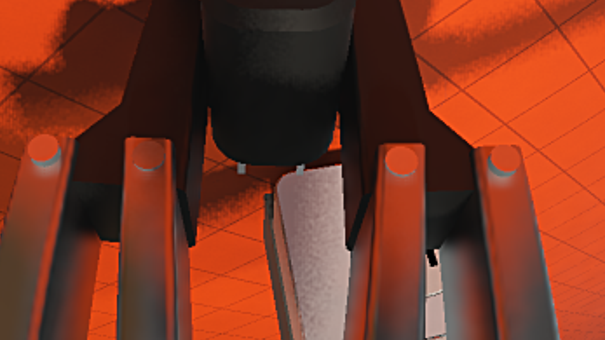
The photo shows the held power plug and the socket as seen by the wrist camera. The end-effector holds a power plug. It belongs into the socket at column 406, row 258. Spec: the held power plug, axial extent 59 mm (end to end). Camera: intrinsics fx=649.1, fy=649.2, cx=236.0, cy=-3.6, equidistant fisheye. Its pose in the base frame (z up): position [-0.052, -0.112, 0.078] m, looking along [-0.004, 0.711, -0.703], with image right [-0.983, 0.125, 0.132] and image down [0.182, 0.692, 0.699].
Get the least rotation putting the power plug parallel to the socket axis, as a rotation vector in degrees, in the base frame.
[0, 0, 0]
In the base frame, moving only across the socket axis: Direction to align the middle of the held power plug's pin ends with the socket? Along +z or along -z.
+z
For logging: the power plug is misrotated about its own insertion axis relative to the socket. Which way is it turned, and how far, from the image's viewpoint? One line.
clockwise 10 degrees
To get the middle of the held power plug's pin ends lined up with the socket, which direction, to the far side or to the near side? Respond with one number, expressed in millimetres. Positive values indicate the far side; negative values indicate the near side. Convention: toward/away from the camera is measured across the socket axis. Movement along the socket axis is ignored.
-5
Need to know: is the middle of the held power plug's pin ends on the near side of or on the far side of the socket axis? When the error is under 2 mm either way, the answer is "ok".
far side
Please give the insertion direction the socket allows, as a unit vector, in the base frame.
[0.10, 0.99, 0.00]
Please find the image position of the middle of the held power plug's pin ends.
x=270, y=163
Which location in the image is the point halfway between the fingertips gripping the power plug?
x=275, y=30
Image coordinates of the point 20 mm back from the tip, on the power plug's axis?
x=273, y=112
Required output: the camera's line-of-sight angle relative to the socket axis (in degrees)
25
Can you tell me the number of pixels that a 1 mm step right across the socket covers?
4.0
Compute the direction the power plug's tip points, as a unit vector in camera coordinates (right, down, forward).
[0.02, 0.71, 0.71]
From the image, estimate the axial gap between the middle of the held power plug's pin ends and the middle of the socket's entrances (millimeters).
23
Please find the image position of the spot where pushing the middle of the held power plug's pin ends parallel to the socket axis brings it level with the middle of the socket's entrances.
x=269, y=208
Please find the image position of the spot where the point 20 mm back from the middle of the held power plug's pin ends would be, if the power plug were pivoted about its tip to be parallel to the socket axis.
x=272, y=112
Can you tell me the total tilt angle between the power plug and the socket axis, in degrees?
0
